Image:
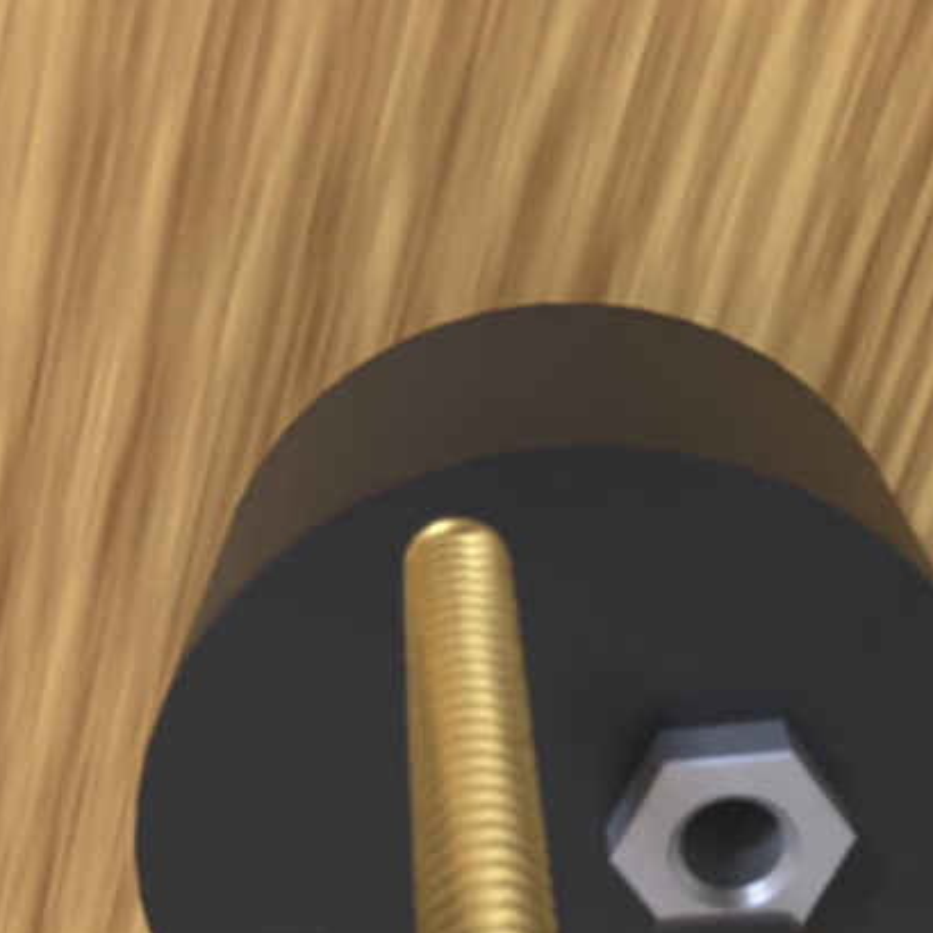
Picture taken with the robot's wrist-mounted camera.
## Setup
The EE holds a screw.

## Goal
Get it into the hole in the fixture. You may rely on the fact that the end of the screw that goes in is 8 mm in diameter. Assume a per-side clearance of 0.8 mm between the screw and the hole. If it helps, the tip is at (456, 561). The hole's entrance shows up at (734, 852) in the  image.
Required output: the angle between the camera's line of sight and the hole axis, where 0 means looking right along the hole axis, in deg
35 deg
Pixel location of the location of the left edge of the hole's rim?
(680, 858)
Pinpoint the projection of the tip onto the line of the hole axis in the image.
(747, 911)
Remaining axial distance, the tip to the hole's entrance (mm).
9 mm
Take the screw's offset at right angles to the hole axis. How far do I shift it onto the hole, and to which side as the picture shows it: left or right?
20 mm to the right
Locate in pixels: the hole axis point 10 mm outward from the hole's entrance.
(749, 921)
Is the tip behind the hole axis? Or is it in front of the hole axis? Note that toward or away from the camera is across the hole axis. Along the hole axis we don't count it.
in front
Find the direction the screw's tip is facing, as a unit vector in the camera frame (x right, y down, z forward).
[-0.12, -0.48, 0.87]
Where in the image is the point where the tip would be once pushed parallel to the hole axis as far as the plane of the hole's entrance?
(459, 516)
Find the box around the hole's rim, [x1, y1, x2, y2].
[680, 805, 787, 897]
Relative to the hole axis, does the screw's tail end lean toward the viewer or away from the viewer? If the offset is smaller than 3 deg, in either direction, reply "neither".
away
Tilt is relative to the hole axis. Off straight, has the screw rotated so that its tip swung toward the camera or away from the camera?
Toward the camera
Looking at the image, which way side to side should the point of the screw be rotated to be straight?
Right
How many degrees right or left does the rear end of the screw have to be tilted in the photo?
3° left.
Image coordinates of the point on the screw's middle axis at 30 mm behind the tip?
(477, 822)
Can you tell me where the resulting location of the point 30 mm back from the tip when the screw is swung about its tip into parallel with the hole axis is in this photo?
(444, 769)
